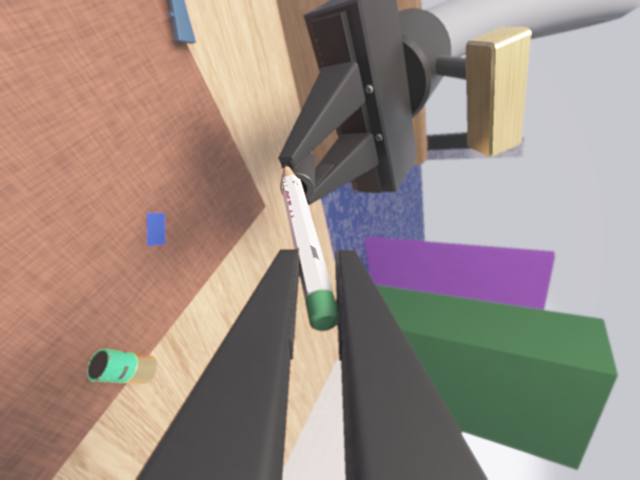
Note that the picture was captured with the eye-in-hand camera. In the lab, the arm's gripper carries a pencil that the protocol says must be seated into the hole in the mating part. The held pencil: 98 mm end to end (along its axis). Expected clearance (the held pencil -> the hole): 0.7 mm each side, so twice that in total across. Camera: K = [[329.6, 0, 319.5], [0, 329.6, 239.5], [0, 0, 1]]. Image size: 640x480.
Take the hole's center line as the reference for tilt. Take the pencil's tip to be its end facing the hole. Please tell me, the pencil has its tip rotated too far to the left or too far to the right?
Too far to the left.
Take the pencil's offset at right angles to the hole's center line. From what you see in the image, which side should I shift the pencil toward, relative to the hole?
The right
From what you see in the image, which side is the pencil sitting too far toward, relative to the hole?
The left
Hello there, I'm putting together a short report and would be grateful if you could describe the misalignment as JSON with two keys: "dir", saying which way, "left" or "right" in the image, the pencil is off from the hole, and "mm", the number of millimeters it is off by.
{"dir": "left", "mm": 7.7}
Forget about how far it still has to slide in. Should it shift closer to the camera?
No
